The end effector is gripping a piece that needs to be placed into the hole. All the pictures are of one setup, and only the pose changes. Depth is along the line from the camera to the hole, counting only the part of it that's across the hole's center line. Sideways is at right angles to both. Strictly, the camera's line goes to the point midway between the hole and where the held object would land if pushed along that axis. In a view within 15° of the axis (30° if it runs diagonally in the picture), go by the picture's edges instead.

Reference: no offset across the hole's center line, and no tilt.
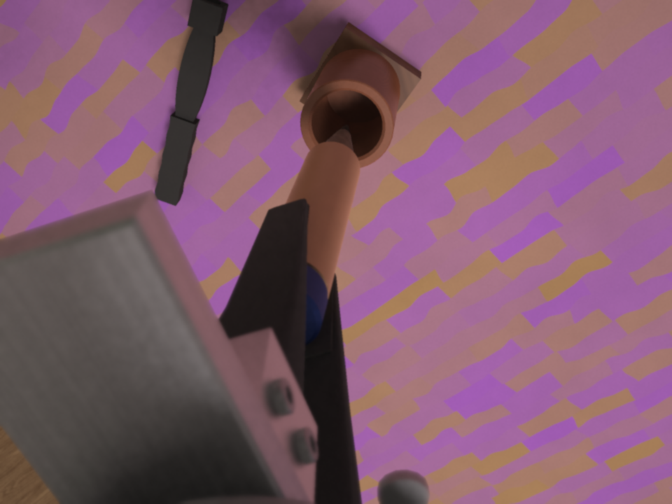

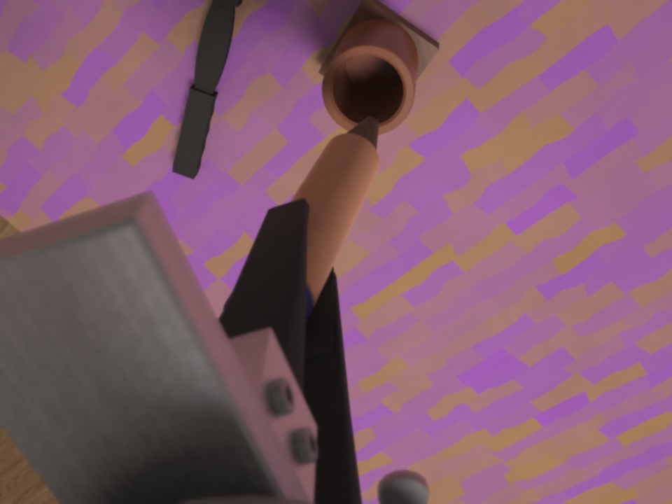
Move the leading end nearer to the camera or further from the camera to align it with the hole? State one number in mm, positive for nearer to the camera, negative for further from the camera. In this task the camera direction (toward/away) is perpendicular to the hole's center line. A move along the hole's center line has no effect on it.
+2.1
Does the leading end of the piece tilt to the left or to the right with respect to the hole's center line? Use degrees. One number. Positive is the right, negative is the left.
+7
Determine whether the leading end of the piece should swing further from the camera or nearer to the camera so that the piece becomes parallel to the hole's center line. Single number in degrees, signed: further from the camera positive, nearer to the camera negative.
+6
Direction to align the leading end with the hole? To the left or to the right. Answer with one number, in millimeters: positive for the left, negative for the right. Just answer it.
+4.9
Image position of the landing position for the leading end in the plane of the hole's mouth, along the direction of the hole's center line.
(379, 102)
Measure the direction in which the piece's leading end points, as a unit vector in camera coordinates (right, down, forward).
[0.26, -0.55, 0.79]

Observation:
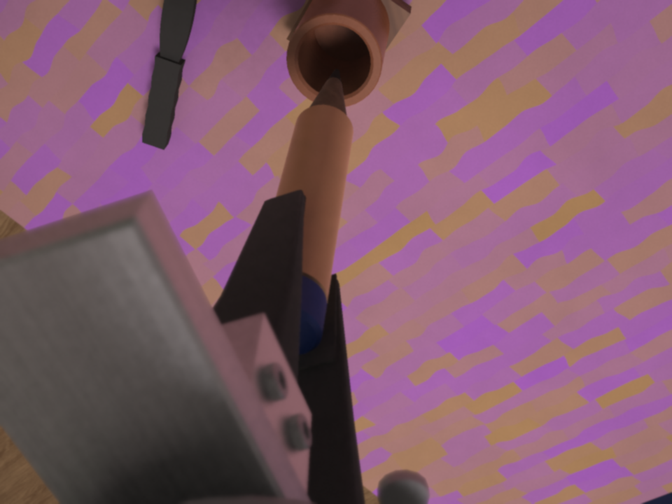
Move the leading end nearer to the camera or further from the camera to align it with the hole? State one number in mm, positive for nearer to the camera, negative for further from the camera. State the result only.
-0.7
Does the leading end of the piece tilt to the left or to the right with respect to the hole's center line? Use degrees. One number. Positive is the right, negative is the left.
-4
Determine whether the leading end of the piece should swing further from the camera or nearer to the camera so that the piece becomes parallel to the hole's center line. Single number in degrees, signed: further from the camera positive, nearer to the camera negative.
+7
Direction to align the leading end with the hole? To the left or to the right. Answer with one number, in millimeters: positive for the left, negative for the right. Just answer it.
+1.8
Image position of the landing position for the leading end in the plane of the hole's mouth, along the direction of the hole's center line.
(339, 62)
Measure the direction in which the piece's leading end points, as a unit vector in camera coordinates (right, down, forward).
[0.10, -0.68, 0.72]

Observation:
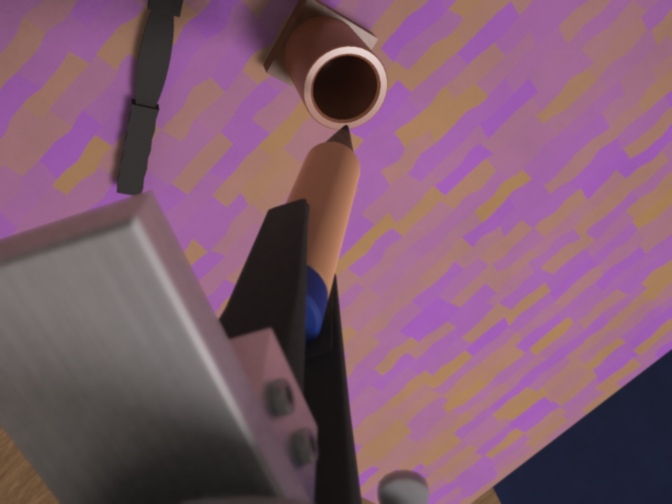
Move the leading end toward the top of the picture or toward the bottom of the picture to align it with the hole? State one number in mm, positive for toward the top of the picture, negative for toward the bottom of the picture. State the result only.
+3.8
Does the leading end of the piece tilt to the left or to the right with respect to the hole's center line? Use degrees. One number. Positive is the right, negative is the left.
+21
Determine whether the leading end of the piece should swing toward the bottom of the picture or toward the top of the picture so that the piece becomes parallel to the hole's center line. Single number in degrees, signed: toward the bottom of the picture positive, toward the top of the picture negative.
-3
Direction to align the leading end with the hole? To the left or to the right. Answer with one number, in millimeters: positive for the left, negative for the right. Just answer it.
-5.9
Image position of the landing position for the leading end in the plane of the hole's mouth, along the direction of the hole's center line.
(330, 100)
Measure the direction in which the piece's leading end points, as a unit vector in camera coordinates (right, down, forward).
[0.13, -0.51, 0.85]

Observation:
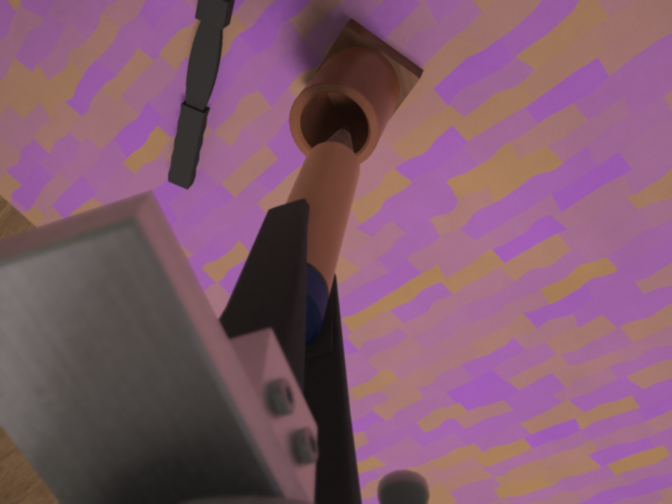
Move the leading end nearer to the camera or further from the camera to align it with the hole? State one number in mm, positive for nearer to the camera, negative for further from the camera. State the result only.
-3.8
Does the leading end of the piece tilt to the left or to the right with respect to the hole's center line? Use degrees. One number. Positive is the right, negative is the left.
-4
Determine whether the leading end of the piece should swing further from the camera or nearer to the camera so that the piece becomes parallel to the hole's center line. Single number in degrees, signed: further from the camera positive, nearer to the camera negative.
-6
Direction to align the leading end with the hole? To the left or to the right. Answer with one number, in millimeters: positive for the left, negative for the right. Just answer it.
+3.6
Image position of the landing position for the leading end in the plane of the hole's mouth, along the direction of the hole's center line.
(347, 124)
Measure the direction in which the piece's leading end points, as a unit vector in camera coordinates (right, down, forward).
[0.13, -0.51, 0.85]

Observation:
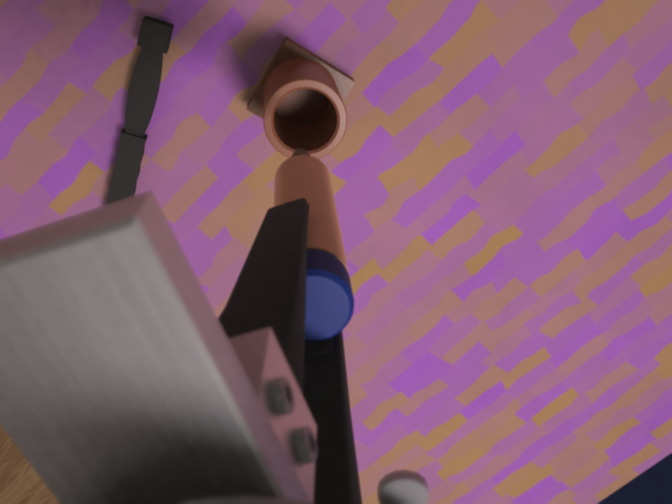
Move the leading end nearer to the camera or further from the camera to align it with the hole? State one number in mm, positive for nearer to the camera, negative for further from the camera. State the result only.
+0.7
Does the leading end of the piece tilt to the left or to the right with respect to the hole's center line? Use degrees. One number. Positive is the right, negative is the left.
+1
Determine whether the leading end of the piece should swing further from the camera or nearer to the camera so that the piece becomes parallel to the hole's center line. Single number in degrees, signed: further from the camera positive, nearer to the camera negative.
-1
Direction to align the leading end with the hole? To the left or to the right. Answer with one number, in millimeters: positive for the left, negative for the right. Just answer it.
-3.6
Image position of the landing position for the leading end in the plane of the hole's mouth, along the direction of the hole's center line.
(296, 124)
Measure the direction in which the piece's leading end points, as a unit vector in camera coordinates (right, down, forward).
[-0.07, -0.43, 0.90]

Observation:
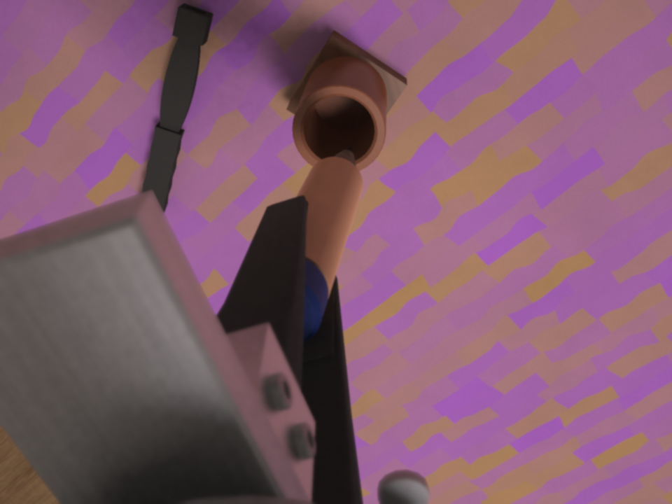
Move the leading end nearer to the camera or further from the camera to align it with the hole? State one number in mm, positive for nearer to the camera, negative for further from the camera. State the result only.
+5.0
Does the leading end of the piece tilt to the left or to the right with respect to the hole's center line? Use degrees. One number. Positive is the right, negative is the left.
+5
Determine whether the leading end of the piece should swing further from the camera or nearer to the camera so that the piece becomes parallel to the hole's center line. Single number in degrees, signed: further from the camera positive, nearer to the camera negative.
-3
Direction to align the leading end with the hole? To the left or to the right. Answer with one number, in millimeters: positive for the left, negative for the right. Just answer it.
+4.7
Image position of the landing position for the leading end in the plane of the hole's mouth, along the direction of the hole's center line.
(350, 148)
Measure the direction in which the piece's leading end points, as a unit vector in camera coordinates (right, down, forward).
[0.14, -0.43, 0.89]

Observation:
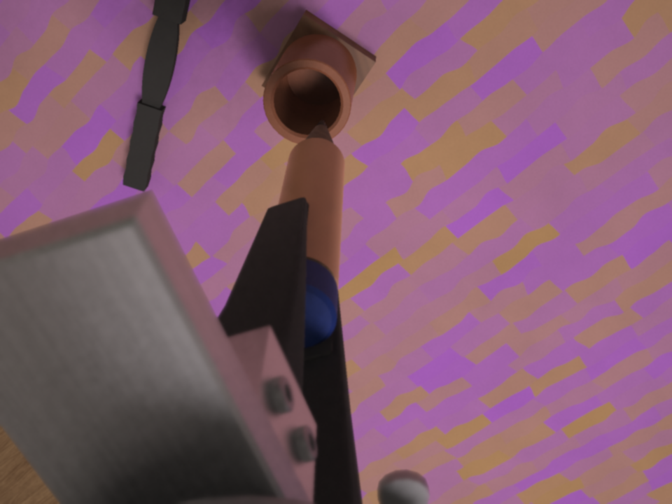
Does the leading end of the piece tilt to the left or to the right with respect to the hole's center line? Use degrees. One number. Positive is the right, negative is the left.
-3
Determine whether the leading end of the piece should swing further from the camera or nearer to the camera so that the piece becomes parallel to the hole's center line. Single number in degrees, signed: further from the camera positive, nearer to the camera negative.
+1
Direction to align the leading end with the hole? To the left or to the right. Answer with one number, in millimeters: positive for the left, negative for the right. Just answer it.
+7.0
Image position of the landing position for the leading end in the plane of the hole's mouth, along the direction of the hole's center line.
(326, 106)
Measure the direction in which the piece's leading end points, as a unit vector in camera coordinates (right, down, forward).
[0.03, -0.52, 0.85]
